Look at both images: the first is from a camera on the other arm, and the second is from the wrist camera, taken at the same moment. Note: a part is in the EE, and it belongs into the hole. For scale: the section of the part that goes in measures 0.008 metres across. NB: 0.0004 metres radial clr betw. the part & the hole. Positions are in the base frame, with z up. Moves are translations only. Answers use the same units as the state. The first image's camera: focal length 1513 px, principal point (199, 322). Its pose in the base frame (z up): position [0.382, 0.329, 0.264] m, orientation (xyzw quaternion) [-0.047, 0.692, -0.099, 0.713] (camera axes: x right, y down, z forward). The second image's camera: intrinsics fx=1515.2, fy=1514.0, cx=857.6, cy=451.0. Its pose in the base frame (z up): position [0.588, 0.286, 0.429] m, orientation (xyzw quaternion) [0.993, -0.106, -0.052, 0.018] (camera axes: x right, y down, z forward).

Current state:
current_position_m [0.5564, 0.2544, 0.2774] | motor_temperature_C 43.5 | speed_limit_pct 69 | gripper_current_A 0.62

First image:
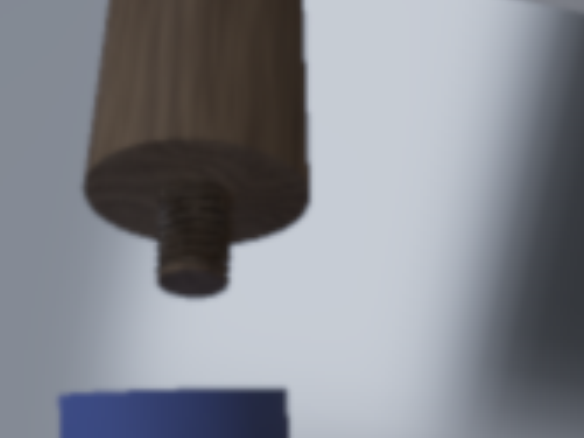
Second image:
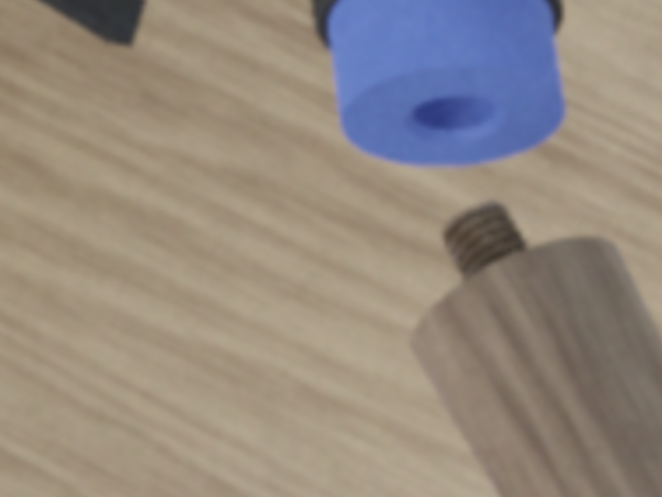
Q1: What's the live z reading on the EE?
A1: 0.2774

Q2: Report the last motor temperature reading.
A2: 43.5 C
